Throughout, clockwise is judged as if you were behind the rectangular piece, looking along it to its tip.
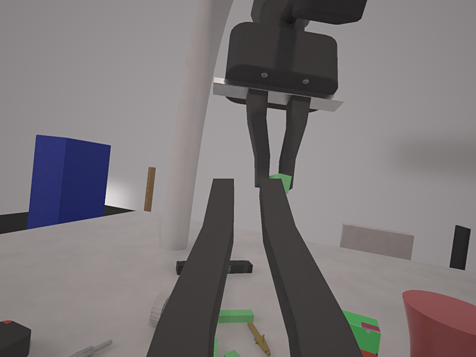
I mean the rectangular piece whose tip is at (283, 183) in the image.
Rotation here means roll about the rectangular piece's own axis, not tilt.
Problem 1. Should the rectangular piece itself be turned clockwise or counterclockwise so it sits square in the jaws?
Clockwise
